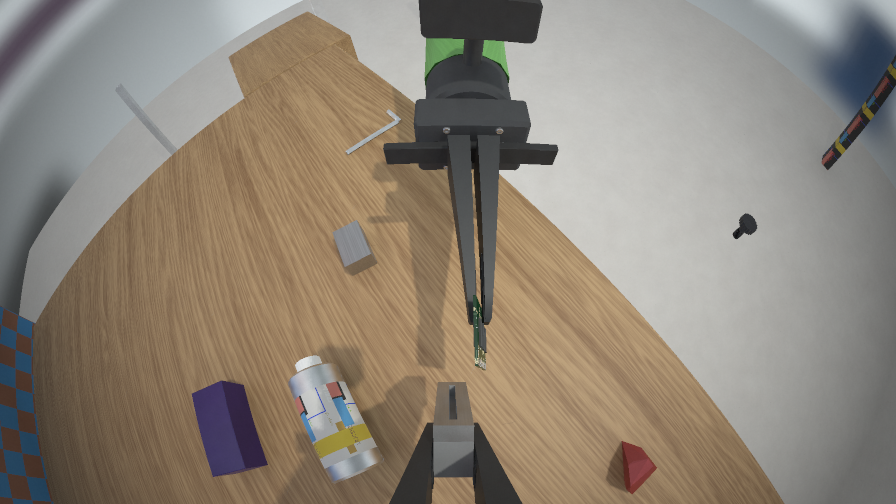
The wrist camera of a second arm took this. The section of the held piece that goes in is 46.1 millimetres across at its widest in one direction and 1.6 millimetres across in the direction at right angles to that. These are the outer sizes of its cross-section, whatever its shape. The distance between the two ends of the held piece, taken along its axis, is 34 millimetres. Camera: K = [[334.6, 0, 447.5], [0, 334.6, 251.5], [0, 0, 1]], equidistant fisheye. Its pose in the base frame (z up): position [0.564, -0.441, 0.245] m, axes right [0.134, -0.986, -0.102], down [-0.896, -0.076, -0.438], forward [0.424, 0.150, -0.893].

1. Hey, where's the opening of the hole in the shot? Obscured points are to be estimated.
(452, 400)
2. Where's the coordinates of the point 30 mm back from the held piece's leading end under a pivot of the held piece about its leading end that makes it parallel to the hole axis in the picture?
(481, 311)
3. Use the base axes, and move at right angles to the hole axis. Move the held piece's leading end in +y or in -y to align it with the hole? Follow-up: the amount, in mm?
+y, 11.7 mm
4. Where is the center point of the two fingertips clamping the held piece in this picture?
(479, 323)
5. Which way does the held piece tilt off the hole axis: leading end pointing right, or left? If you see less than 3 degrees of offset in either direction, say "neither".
neither
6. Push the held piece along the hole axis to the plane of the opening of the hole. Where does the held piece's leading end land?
(480, 385)
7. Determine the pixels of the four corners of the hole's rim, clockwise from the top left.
(449, 385), (454, 385), (457, 419), (449, 419)
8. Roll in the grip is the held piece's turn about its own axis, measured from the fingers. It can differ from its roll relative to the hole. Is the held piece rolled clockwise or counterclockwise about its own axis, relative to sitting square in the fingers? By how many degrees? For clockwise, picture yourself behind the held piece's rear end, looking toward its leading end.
Clockwise, 10.6 degrees
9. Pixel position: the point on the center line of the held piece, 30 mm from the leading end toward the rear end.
(479, 313)
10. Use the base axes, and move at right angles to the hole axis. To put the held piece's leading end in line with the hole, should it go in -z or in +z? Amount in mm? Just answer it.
+z, 22.9 mm
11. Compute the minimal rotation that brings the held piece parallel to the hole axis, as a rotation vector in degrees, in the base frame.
[2, -17, -2]
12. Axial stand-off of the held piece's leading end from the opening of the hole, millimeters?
9.4 mm
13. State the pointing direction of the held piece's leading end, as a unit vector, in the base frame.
[-0.99, -0.14, -0.05]
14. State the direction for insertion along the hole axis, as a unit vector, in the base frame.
[-0.93, -0.09, -0.34]
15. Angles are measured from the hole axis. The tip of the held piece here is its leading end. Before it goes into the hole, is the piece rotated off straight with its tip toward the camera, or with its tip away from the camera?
It's rotated with its tip toward the camera.
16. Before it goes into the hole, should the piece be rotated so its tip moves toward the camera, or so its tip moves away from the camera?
It should be rotated so its tip moves away from the camera.
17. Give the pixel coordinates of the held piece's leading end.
(481, 368)
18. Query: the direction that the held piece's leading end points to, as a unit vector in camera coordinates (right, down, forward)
[0.01, 0.92, -0.39]
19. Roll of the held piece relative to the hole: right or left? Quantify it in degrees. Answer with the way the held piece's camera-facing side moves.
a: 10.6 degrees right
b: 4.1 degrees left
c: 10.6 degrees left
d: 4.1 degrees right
c
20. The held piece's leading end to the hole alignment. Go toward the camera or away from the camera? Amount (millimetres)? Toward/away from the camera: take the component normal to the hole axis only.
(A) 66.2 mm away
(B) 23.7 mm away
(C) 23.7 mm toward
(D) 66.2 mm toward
C
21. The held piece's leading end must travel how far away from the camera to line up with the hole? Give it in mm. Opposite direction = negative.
-23.7
